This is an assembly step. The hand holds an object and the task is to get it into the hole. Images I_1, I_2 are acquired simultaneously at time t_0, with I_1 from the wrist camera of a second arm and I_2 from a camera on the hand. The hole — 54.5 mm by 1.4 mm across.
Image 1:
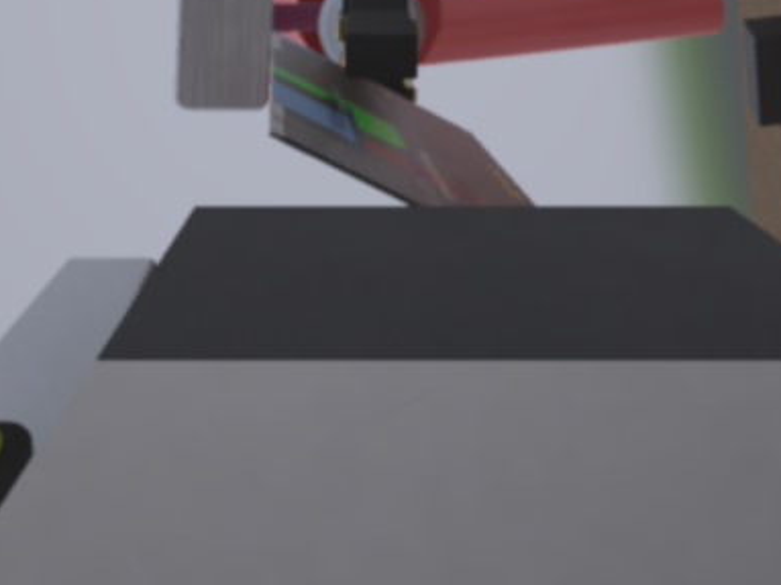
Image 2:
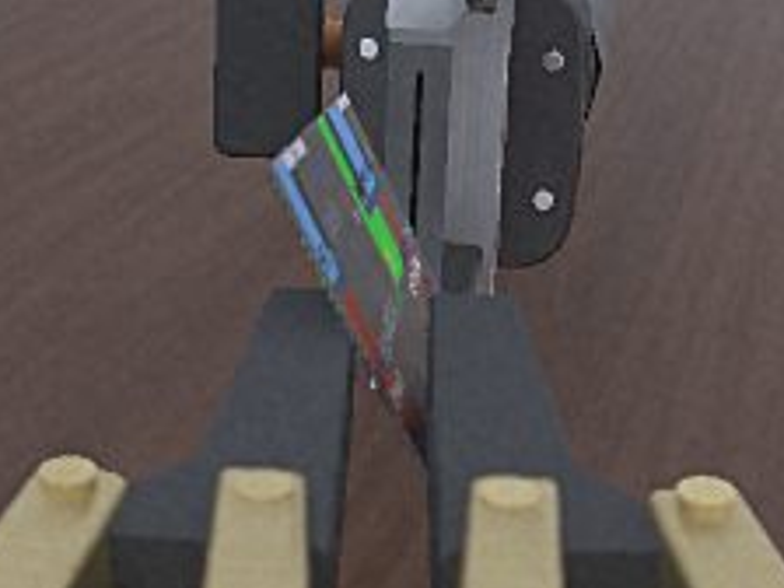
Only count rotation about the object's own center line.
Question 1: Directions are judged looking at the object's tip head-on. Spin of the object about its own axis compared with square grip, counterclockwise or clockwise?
clockwise
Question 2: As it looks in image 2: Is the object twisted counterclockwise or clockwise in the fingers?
counterclockwise
